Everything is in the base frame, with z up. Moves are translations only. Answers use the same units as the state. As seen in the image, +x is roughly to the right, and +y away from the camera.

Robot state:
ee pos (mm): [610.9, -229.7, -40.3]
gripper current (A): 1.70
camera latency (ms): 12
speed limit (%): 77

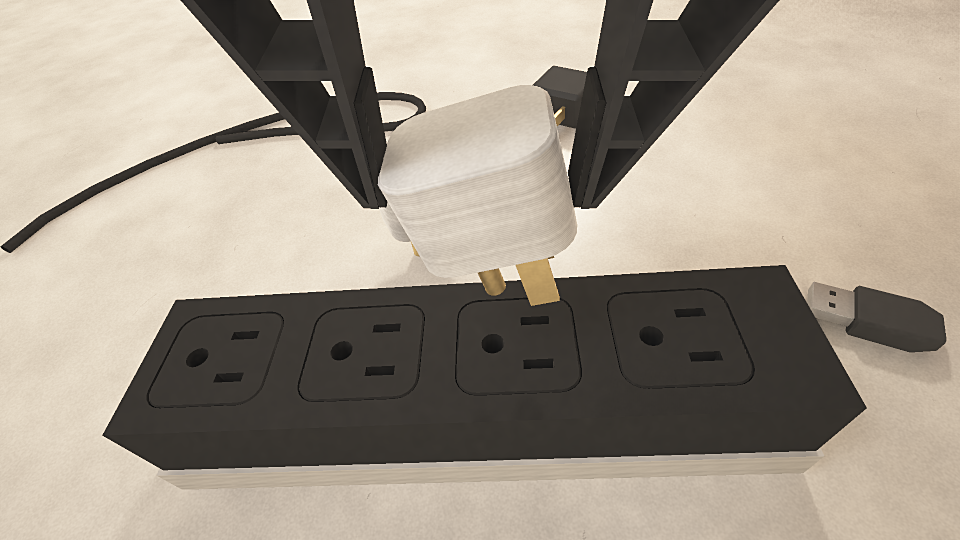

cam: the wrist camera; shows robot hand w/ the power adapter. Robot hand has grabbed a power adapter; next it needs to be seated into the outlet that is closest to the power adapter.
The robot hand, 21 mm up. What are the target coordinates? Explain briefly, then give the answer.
Now at [610.9, -229.7, -40.3]
Move by [0.0, 0.0, 21.0]
x: 610.9 + 0.0 = 610.9
y: -229.7 + 0.0 = -229.7
z: -40.3 + 21.0 = -19.3
So: [610.9, -229.7, -19.3]
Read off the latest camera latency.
12 ms
